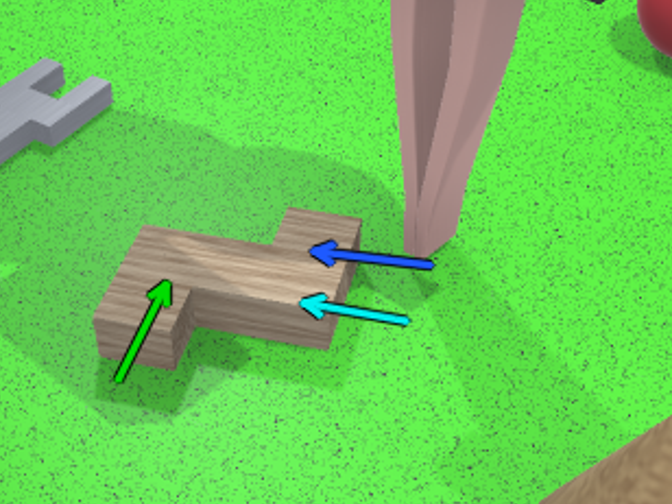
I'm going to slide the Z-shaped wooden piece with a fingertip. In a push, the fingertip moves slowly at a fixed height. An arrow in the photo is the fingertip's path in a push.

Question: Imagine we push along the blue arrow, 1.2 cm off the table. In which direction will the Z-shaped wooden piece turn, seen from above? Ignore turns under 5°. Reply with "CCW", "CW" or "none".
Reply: CCW

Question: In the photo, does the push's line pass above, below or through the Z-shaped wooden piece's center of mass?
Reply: Above it

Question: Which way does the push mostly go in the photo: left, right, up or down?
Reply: left
